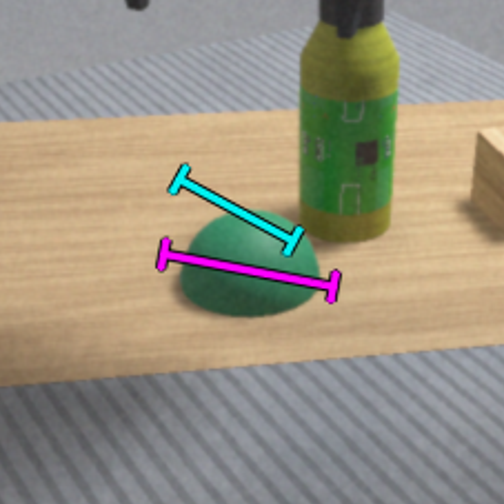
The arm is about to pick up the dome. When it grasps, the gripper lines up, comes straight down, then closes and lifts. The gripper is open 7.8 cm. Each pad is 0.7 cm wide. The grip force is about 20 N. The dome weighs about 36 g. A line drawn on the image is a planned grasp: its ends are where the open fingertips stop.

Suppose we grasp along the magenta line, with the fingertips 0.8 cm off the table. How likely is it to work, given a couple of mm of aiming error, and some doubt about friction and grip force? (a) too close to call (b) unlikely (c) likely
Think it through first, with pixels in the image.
Open fingertips: (163, 254) and (333, 286)
Way in: clear.
The fingers overlap it by 2.2 cm from their tips.
Width at the pads: 5.7 cm
Once gripped, the pads press on it about 20° from head-on.
Weight: about 36 g
Center of mass: (250, 256), 0.6 cm horizontally from the middle of where it's gripped
The pads can hold that.
Answer: c
